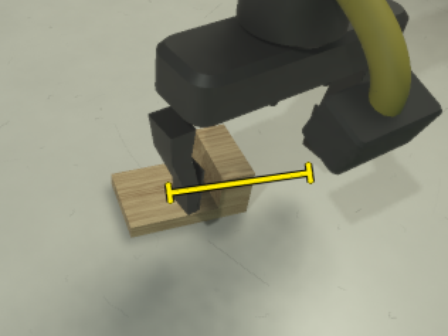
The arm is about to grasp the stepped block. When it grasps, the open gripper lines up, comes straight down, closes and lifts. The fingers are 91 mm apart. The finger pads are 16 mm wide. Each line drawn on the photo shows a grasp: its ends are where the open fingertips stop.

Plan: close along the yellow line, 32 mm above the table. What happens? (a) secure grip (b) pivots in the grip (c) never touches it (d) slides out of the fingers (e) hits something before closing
a
